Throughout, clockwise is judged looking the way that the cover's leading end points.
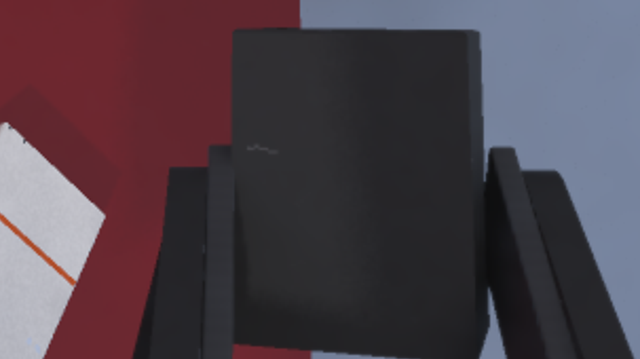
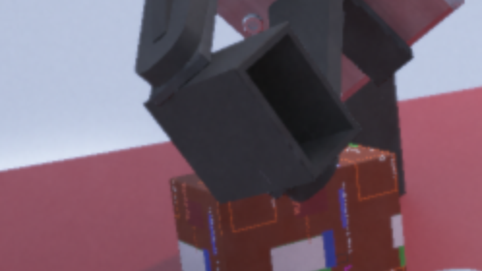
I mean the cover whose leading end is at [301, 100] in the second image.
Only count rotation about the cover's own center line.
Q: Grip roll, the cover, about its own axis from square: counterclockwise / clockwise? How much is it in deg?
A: counterclockwise, 16 degrees
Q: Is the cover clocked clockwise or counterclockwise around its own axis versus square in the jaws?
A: counterclockwise
